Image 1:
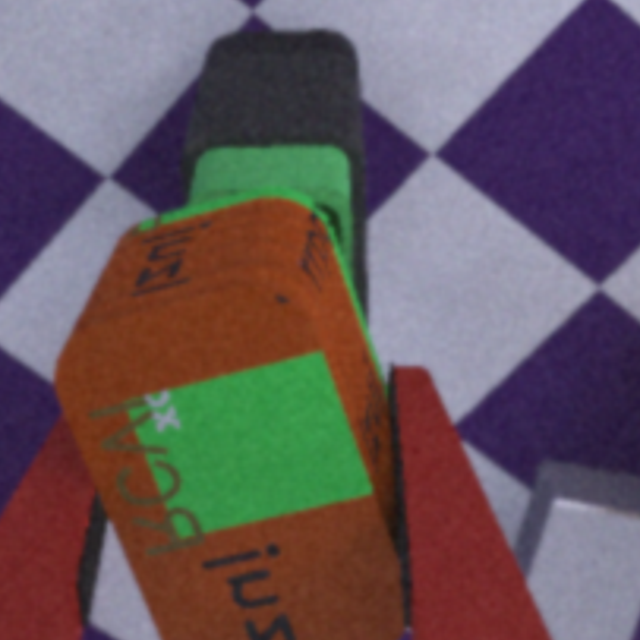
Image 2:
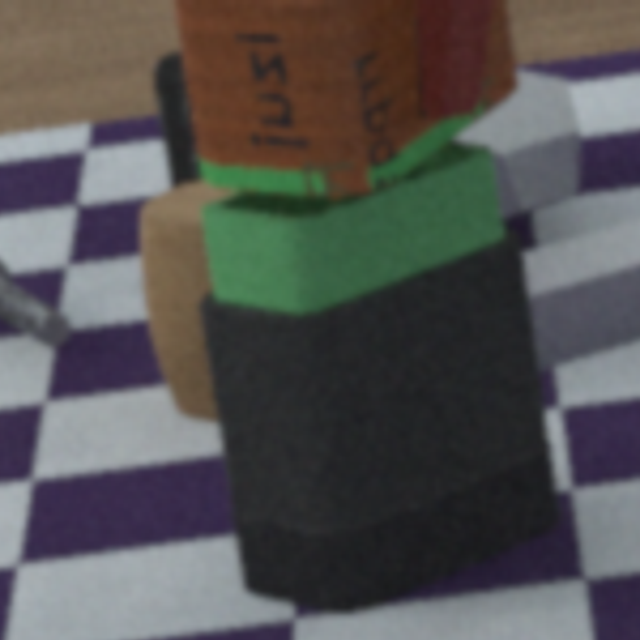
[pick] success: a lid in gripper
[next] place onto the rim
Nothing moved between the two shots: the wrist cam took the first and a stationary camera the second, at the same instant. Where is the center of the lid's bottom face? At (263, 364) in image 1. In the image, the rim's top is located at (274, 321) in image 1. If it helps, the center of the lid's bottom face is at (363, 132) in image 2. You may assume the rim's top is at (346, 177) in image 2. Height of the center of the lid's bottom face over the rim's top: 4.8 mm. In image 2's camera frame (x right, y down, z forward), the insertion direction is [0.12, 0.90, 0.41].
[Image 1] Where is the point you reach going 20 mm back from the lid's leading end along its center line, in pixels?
(239, 479)
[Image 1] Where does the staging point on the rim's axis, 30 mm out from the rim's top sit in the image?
(262, 505)
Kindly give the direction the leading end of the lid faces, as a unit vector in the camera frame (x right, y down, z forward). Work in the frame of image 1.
[0.09, -0.27, 0.96]
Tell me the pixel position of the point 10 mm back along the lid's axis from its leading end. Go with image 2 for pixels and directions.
(350, 49)
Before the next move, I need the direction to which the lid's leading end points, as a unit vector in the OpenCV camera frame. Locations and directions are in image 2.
[0.11, 0.86, 0.49]
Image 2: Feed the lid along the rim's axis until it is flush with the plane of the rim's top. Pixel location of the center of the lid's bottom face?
(369, 173)
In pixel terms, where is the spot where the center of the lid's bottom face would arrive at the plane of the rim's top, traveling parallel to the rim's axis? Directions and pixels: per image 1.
(265, 340)
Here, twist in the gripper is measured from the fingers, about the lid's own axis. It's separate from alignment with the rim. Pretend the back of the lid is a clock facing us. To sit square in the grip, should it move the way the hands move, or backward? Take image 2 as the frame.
It should move the way the hands move, 18°.
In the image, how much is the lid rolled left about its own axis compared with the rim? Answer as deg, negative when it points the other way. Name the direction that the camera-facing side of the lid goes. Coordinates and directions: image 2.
-16
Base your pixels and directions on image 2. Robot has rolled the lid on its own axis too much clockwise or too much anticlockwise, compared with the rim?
anticlockwise
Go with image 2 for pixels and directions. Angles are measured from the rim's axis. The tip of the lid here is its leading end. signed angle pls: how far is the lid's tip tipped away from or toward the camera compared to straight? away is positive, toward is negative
+5°
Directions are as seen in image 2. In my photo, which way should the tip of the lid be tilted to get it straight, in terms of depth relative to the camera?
Toward the camera
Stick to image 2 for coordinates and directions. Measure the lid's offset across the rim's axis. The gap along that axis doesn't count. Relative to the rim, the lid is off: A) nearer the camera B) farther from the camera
B
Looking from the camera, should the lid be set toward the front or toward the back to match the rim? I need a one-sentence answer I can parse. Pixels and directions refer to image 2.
It should be set toward the front.
